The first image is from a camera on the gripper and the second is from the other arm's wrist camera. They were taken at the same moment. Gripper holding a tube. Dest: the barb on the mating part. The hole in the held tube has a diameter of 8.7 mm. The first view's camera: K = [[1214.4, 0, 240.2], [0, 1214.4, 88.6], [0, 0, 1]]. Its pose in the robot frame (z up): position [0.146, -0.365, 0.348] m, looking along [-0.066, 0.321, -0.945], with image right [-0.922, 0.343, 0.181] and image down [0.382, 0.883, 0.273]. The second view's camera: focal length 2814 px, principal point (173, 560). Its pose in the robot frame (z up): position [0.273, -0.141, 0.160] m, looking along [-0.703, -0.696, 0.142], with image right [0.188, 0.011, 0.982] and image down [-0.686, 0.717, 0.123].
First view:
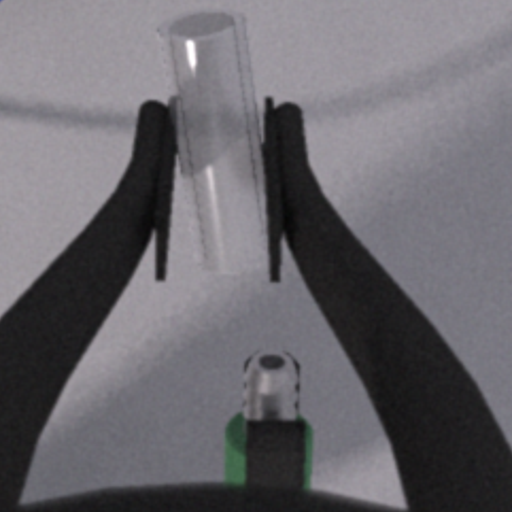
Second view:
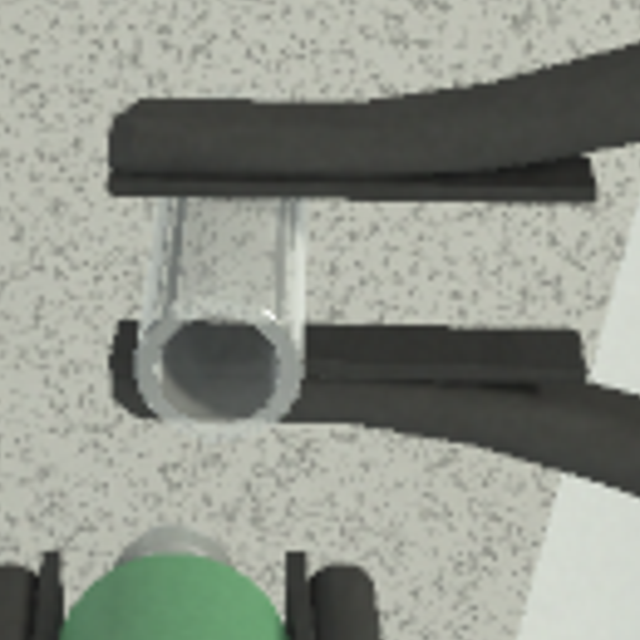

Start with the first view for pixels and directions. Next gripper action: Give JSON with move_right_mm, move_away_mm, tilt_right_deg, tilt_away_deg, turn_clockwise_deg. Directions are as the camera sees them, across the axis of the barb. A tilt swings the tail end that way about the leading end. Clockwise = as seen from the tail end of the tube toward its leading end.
{"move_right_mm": 5.9, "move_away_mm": 3.3, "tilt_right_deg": 8, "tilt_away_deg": 4, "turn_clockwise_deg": 0}
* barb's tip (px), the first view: (271, 362)
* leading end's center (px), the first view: (235, 252)
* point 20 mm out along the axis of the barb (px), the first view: (276, 245)
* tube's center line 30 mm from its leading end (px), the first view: (206, 62)
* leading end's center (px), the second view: (218, 371)
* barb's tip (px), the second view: (173, 569)
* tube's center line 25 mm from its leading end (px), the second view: (231, 213)
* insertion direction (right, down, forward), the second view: [0.00, 0.41, -0.91]
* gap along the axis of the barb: 20.3 mm
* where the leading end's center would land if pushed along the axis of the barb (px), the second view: (222, 484)
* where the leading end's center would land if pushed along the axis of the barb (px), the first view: (232, 373)

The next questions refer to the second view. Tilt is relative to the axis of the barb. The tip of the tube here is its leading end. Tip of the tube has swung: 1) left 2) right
1

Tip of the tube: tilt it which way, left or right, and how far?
3° to the right

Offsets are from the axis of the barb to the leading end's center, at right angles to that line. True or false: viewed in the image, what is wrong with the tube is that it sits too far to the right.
True
